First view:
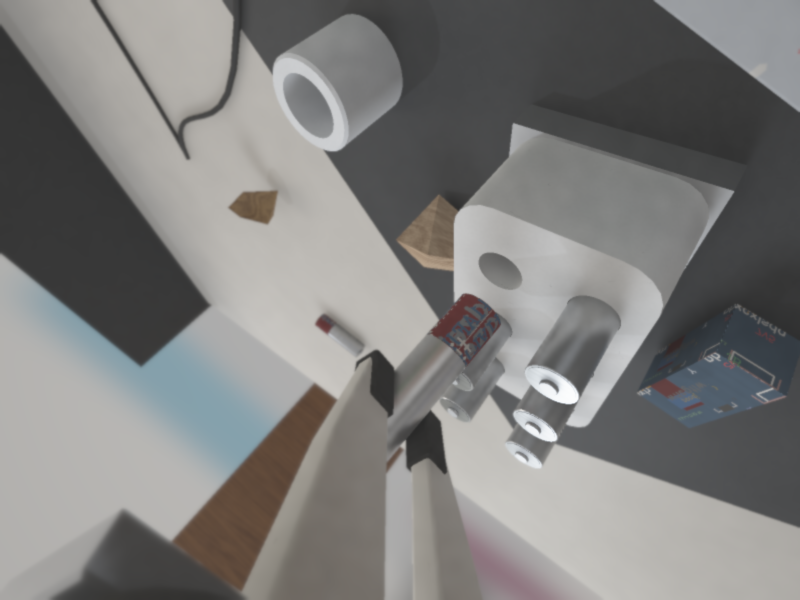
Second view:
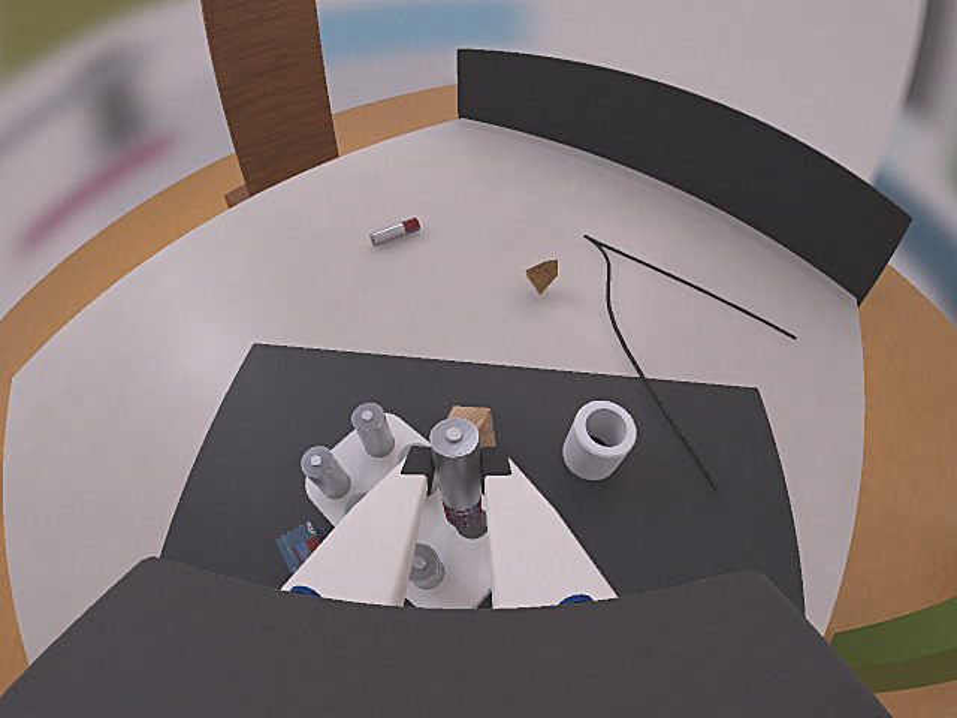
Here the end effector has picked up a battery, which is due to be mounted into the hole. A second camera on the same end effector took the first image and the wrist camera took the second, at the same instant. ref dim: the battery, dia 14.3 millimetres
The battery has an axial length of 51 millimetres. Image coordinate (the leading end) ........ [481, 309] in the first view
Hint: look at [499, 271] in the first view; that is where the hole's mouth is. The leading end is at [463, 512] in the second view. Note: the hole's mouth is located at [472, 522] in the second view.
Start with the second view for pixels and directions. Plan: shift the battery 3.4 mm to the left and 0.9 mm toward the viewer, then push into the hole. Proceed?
Not yet. That move goes the wrong way. Swing the battery's tail end 9° toward the viewer, pivoting on its leading end. Move the battery 3.4 mm to the right and 0.9 mm toward the viewer. Then slide it straight in.
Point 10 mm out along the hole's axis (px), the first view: [482, 294]
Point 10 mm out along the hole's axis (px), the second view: [472, 516]
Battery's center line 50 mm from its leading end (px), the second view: [454, 436]
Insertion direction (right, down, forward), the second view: [0.00, 0.63, 0.78]
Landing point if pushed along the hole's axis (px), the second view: [464, 520]
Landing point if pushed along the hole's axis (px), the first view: [503, 280]

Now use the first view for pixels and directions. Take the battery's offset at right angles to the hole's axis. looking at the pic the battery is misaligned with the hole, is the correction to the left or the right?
to the left

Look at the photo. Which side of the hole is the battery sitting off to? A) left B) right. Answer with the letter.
B

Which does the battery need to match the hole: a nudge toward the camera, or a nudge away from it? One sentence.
It needs a nudge toward the camera.
